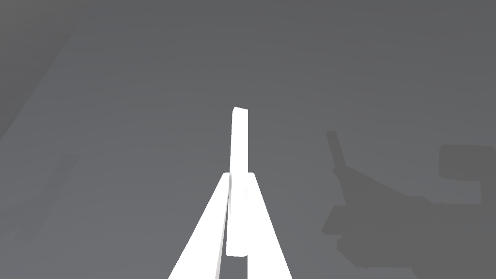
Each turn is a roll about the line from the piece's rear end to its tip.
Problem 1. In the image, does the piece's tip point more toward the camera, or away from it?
away
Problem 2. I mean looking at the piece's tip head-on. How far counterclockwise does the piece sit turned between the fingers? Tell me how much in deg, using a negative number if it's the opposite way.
18.6
